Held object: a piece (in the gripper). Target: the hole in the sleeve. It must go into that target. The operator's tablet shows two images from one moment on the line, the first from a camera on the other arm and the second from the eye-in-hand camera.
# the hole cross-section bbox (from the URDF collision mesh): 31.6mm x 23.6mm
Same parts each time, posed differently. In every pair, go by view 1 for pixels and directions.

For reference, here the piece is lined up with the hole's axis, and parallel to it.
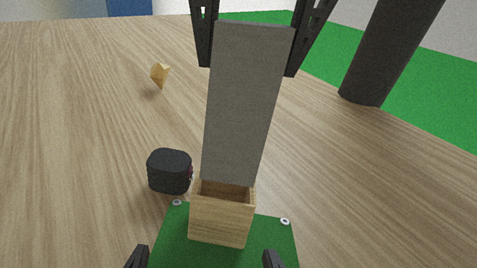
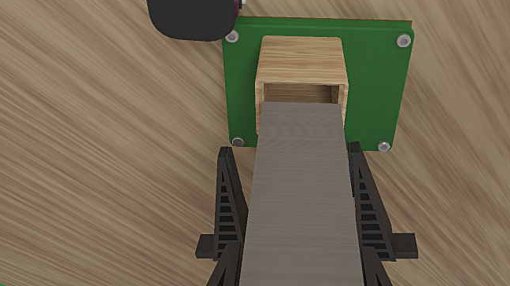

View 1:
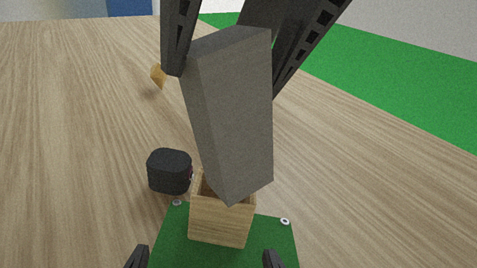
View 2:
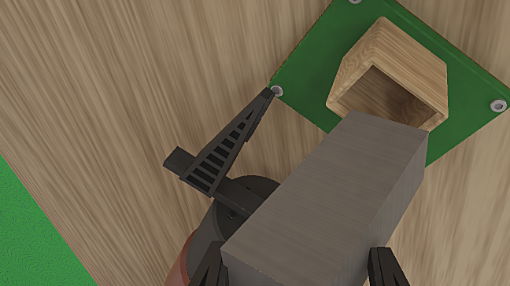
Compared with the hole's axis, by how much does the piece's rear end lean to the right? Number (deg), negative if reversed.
-14.5

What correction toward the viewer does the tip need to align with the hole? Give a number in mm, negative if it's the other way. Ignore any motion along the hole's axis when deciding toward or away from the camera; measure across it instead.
-5.9

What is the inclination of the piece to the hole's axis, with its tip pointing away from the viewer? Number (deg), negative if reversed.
+10.4

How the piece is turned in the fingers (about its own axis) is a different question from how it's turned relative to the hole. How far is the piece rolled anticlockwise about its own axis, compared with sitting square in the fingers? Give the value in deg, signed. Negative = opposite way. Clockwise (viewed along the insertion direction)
+5.9

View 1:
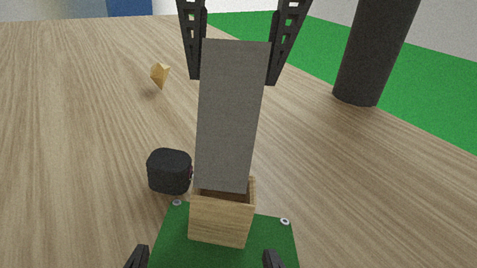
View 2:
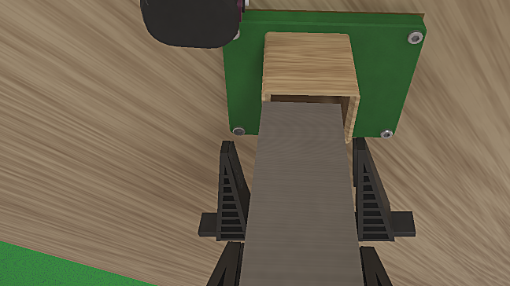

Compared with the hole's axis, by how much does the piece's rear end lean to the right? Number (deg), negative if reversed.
-2.3

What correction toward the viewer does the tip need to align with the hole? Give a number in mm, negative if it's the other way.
-0.9

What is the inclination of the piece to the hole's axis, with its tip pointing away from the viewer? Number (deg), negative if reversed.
-9.6

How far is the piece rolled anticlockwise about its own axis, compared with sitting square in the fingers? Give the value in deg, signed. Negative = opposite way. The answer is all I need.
0.0
